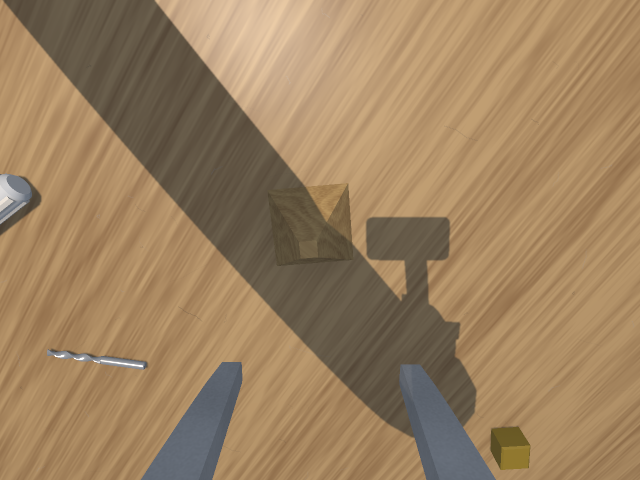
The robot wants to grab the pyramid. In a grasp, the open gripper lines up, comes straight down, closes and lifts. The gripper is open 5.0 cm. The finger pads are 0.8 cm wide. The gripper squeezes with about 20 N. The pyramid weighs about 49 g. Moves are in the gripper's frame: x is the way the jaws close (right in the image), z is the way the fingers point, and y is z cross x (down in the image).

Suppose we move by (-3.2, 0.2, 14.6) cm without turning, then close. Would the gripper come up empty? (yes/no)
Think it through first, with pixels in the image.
Open fingertips: (237, 242) and (311, 243)
Their height above the table: 3.0 cm
Way in: a finger hits the pyramid at (310, 251).
Answer: yes
